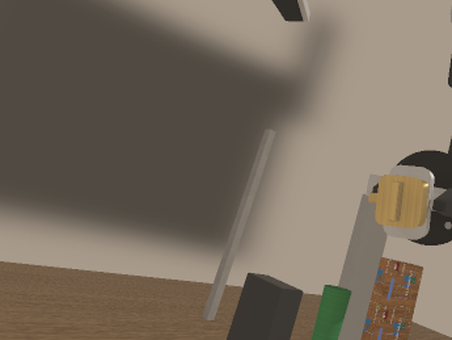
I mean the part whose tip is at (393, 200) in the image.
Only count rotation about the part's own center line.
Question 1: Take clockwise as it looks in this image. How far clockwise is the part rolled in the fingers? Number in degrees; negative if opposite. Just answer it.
-6
